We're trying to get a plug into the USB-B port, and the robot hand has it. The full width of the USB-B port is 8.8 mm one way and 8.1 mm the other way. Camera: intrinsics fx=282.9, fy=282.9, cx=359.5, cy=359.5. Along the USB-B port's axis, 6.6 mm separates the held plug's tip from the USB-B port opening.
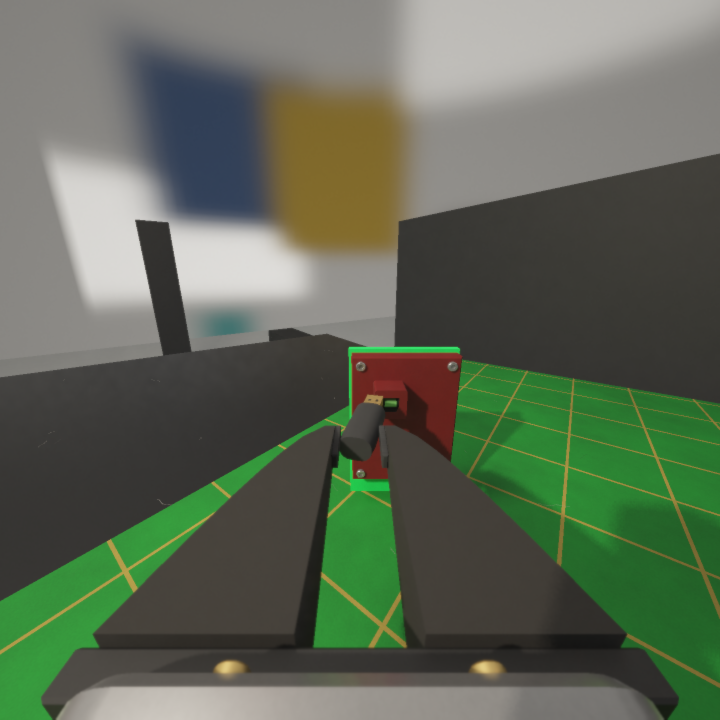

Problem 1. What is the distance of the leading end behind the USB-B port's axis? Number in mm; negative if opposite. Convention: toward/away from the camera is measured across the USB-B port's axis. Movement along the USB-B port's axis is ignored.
-6.6

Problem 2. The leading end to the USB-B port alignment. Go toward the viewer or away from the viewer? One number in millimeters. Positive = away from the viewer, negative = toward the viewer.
6.6
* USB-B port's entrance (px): (390, 405)
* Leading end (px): (375, 401)
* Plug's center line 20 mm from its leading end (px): (366, 421)
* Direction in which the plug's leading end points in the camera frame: [0.24, -0.30, 0.92]
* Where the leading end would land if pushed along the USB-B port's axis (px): (374, 396)
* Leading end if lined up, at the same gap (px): (392, 410)
